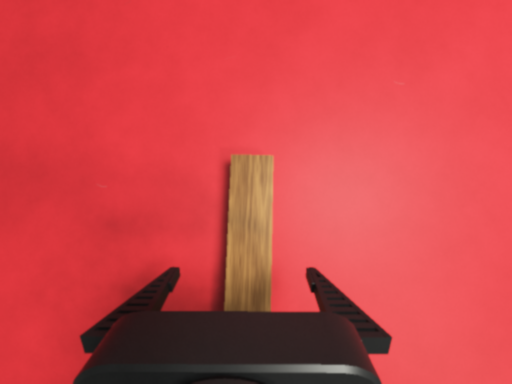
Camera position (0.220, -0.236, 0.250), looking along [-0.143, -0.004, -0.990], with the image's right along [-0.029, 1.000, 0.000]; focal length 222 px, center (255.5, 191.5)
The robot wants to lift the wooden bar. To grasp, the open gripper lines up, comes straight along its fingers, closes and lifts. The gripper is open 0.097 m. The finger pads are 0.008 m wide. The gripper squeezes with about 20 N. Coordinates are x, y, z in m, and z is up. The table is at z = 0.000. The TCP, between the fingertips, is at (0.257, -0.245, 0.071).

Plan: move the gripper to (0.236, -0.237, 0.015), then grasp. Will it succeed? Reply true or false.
true

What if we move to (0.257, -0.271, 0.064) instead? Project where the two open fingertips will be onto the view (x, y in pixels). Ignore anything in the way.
(150, 268) and (270, 269)

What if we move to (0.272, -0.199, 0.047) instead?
(240, 284) and (352, 285)

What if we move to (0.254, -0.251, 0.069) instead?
(172, 267) and (297, 267)
